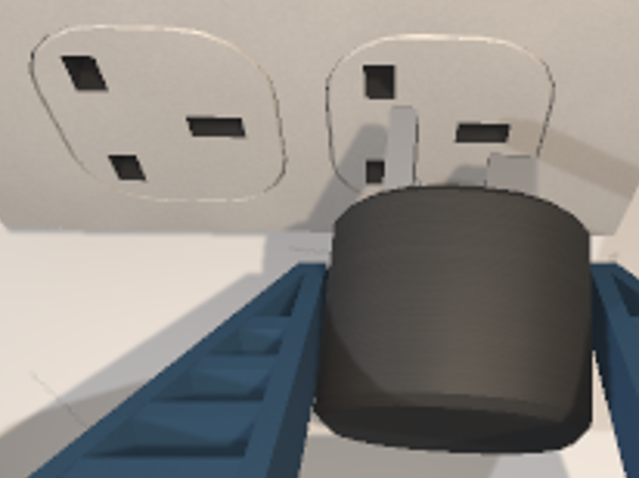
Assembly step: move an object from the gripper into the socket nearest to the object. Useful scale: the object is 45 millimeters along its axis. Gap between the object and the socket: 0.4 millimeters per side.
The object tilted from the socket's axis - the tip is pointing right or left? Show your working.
Tip at (466,157)
30 mm back along its center line: (456,333)
If it were straight, that would be at (475,321)
The difference has a component of 19.7 px left
At about 6.78 px/mm, that's 19.7 / 6.78 = 2.9 mm
Its back end leans asin(2.9 / 30) = 6° that way, so its tip points right
Final answer: Right
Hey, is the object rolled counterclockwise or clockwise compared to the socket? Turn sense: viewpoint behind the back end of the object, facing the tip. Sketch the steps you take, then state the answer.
Across its tip, its midline runs from (395,153) to (536,160)
Matched to the socket, that would run from (395,151) to (536,163)
So it's rolled about 4° counterclockwise
Final answer: Counterclockwise
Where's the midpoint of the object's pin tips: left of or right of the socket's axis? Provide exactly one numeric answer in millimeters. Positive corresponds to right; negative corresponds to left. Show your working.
Tip at (466,157), socket at (437,132)
Gap along the axis ≈ 4.8 mm
Pushed straight in, it lands at (464,134)
Its miss has a component of 27.3 px right
Scale that way ≈ 6.05 px/mm
Offset = 27.3 / 6.05 = 4.5 mm
Final answer: 4.5
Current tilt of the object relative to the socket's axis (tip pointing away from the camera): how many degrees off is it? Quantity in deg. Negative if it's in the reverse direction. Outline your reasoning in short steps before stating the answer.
If it were straight, the object would be seen about 51° from end-on
It's seen about 61° from end-on
Its back end leans 61 - 51 = 10° farther from the camera, so its tip points closer to the camera
Final answer: -10
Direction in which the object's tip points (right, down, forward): [0.06, -0.94, 0.32]
